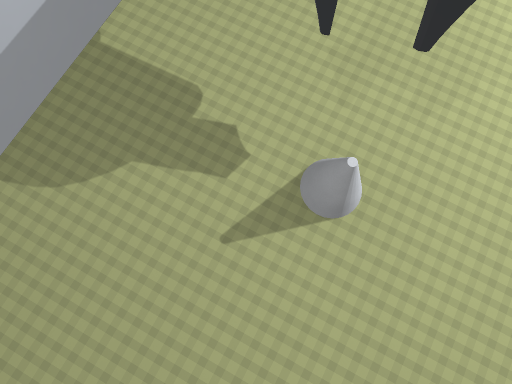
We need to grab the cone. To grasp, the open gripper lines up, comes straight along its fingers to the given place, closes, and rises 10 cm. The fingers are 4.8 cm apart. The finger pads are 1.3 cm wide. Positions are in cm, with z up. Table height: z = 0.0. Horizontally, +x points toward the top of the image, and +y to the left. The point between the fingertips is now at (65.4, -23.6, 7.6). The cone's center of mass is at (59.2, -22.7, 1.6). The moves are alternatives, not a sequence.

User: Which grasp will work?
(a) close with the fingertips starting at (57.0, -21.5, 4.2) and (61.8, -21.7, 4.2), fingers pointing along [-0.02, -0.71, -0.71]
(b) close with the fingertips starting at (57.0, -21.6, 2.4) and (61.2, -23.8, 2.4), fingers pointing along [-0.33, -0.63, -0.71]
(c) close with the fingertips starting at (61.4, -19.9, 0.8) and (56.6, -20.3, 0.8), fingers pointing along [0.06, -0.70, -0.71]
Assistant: (b)

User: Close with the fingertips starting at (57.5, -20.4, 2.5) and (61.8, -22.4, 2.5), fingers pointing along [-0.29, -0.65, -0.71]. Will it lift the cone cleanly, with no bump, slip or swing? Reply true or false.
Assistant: false
